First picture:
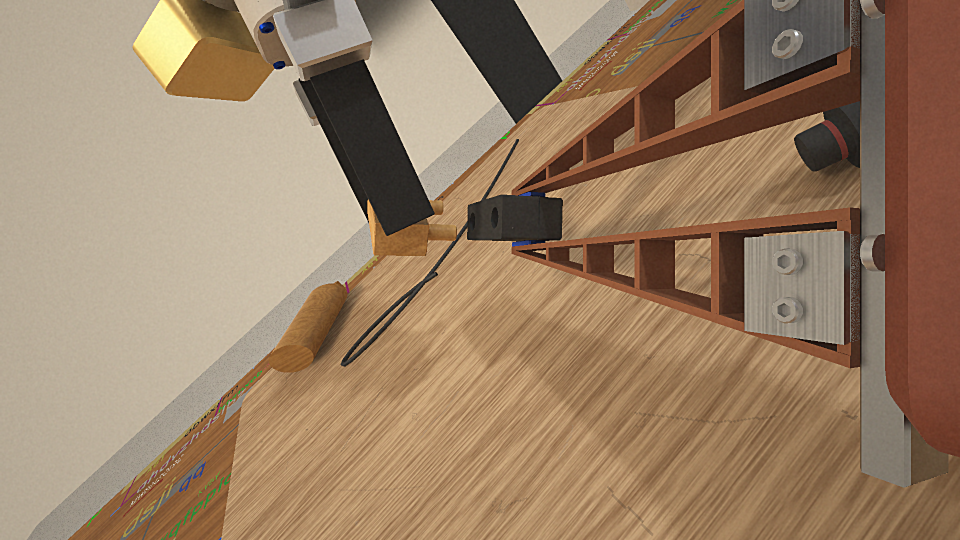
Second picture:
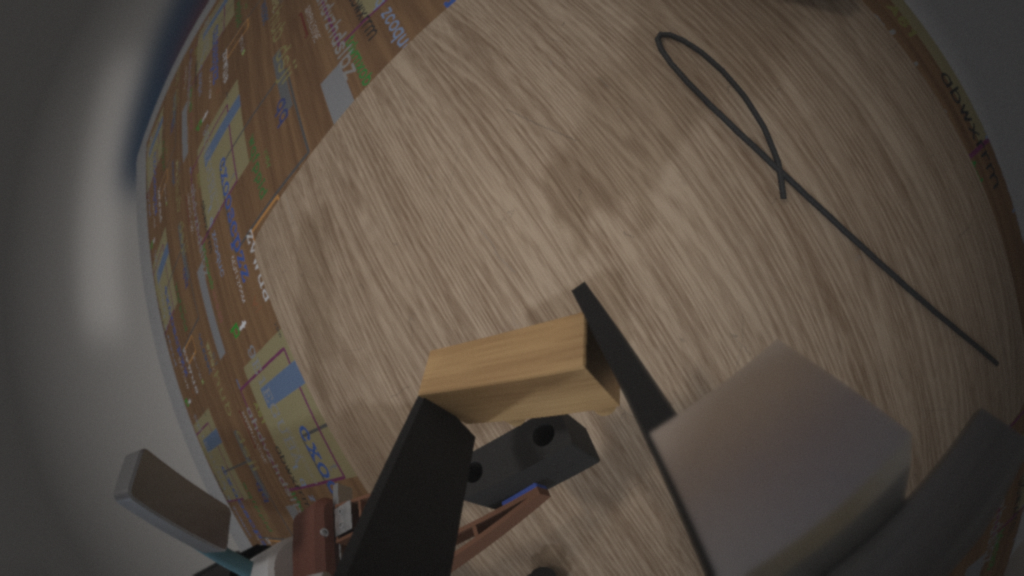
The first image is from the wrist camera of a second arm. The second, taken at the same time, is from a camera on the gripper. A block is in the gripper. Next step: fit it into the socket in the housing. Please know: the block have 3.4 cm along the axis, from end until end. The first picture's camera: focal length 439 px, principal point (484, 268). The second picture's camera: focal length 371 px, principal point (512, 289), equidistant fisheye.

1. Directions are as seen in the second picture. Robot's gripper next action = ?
Roll the block 26 degrees counterclockwise, as seen from its back end. Shift the block 19.9 mm toward the bottom of the picture and 14.4 mm to the far side. Then push it straight in.

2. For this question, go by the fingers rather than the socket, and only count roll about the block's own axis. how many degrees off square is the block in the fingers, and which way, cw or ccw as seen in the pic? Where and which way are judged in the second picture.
26° cw

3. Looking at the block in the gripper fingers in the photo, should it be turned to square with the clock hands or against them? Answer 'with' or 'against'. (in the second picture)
against
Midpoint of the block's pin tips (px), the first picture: (448, 219)
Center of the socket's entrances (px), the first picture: (482, 219)
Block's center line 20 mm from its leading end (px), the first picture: (403, 217)
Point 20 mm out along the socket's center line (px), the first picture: (433, 217)
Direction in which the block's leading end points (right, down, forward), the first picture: [0.95, 0.00, 0.31]
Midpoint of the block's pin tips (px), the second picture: (560, 412)
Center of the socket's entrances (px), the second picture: (507, 454)
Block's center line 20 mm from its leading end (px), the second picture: (524, 383)
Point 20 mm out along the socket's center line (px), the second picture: (468, 435)
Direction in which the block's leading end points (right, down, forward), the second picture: [0.54, 0.59, 0.59]
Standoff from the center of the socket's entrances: 8.1 mm
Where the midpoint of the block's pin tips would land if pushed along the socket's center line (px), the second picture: (572, 421)
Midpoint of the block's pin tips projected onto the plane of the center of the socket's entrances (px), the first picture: (465, 220)

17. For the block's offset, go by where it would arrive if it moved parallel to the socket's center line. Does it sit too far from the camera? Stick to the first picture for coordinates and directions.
Yes.
